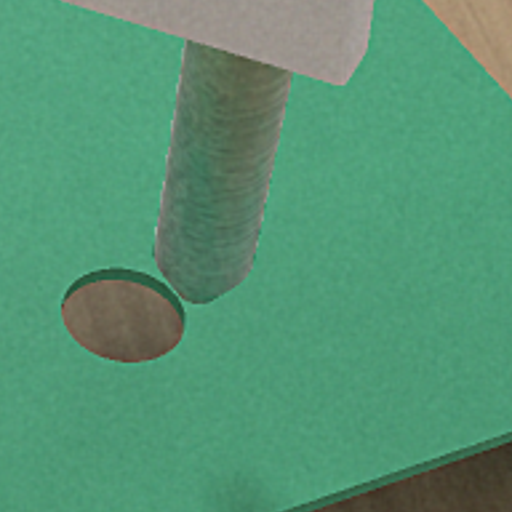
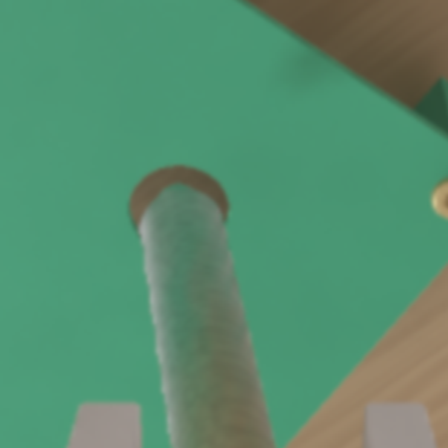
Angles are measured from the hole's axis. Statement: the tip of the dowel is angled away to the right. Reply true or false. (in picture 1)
true

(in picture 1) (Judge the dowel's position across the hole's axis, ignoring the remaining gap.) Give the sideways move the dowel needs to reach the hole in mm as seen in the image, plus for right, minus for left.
-6.3 mm

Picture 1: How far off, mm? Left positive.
-6.3 mm

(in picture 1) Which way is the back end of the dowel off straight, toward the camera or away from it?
Toward the camera, by 7.7°.

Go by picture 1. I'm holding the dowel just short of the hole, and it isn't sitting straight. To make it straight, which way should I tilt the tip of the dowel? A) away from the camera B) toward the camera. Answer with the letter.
B

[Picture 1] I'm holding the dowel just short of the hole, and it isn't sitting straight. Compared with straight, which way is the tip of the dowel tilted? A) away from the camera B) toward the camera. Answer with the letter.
A

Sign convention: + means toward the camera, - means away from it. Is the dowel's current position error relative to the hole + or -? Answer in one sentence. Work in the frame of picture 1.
The error is +.
